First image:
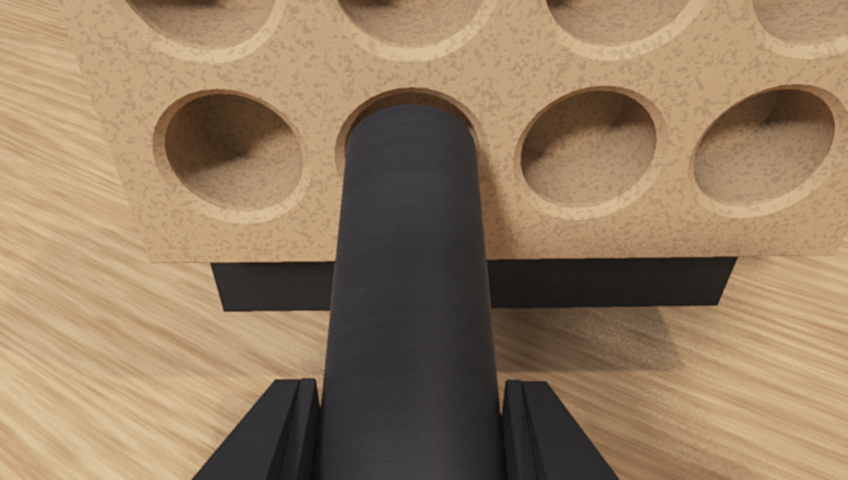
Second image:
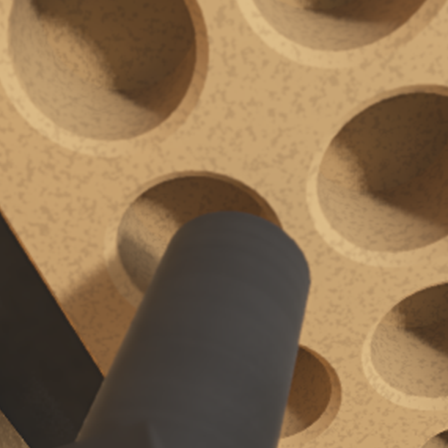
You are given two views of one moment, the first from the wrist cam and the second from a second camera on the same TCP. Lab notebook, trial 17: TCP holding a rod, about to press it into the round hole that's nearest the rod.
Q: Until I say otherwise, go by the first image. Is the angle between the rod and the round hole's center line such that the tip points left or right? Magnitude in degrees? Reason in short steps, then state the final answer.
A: Tip at x=411, y=155
50 mm back along its center line: x=410, y=393
If it were straight, that would be at x=414, y=348
The difference has a component of 4.4 px left
At about 7.12 px/mm, that's 4.4 / 7.12 = 0.6 mm
Its tail end leans asin(0.6 / 50) = 1° that way, so its tip points right
Answer: Right, 1°
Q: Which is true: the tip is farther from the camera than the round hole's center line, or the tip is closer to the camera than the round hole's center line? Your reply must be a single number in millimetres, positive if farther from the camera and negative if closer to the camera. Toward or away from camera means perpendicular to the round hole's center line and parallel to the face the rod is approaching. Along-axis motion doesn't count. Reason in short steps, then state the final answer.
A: The first image: tip at x=411, y=155, round hole at x=412, y=159
The second image: tip at x=235, y=275, round hole at x=194, y=255
Let g be the gap along the axis, d the offset away from the first image's camera, and s the offset to the right in the first image
s ≈ -0.1 mm
In the first image it looks -0.8 mm out along the axis: 0.51 g + 0.86 d = -0.8
In the second image it looks 7.2 mm across the axis (right is positive): -0.91 d + 0.42 s = 7.2
Solving: g = 11.9 mm, d = -8.0 mm
Answer: -8.0
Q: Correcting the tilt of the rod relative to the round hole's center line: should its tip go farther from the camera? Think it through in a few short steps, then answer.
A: If it were straight, the rod would be seen about 31° from end-on
It's seen about 44° from end-on
Its tail end leans 44 - 31 = 13° farther from the camera, so its tip points closer to the camera
Answer: Yes
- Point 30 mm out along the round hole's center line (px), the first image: x=413, y=244
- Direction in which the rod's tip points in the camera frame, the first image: [0.00, -0.78, 0.62]
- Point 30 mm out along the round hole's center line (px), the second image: x=189, y=356
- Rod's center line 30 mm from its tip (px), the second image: x=194, y=400
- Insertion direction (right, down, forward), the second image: [0.04, -0.62, 0.78]
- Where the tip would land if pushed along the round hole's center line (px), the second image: x=234, y=240
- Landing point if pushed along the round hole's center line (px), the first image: x=410, y=127
